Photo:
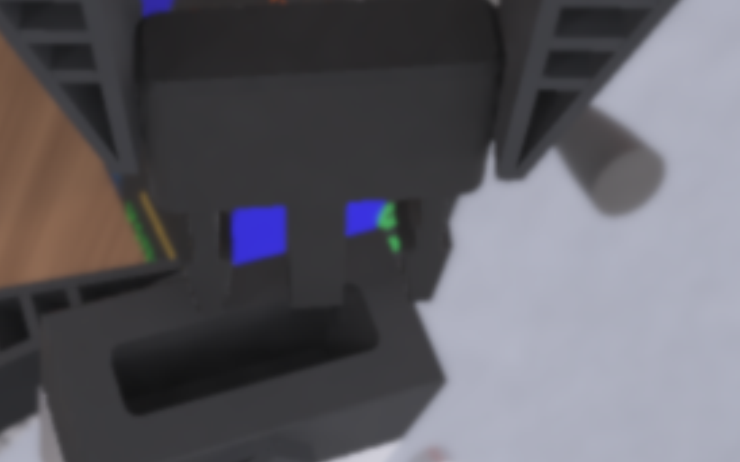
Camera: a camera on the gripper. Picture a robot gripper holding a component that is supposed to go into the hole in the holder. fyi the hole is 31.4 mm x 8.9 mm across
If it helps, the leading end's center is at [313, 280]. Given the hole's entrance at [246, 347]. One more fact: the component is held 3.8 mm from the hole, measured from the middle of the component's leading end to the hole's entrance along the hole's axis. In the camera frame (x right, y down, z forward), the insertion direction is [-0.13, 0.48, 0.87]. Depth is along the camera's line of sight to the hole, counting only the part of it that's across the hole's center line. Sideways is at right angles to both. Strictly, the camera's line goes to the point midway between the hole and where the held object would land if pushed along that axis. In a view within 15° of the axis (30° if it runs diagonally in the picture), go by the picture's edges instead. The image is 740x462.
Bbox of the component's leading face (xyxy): [196, 245, 434, 316]
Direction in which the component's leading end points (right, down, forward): [0.04, 0.60, 0.80]
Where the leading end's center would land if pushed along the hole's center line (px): [307, 293]
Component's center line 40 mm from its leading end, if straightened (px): [390, 107]

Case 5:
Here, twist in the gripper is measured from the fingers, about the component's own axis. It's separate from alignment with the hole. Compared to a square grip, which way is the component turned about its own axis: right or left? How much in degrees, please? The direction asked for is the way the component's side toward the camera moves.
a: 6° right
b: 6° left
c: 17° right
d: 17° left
a

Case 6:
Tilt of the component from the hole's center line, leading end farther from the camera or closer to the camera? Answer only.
Closer

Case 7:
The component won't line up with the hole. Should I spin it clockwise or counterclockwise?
Spin it 16° counterclockwise.

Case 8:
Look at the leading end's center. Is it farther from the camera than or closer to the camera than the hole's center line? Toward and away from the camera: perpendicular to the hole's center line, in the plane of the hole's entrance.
Farther

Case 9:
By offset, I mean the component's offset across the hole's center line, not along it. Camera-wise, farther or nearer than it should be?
Farther

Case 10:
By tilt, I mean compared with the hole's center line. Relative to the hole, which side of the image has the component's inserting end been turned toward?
Right

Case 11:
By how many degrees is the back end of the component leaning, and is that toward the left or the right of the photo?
12°, toward the left.
